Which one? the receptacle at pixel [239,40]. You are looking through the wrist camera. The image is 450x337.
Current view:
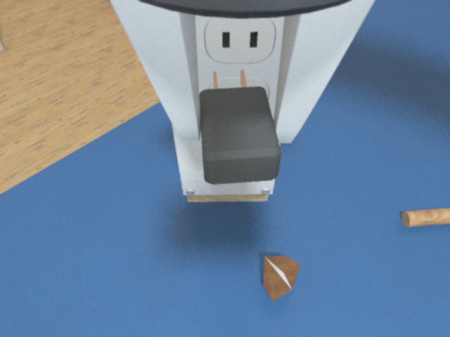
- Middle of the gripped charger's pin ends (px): [228, 76]
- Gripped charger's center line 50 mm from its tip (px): [239, 153]
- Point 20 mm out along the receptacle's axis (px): [241, 66]
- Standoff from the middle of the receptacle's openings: 12.0 mm
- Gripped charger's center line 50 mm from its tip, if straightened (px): [230, 158]
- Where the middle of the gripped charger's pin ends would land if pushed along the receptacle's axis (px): [228, 60]
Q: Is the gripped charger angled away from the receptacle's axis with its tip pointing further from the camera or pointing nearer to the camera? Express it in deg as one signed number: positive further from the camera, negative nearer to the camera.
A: 3
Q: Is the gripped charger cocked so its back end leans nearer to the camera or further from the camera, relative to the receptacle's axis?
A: Nearer
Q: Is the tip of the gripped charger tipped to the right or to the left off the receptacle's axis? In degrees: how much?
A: Left, 4°
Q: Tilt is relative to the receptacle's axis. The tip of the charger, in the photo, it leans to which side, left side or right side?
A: left
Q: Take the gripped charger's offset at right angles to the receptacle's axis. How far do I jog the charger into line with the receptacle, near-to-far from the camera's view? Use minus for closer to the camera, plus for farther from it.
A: -10.8 mm
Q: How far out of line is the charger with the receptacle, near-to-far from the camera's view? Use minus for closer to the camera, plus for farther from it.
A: +10.8 mm
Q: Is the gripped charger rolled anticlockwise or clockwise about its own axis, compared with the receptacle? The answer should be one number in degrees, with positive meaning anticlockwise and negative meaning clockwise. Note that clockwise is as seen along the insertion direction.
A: 0
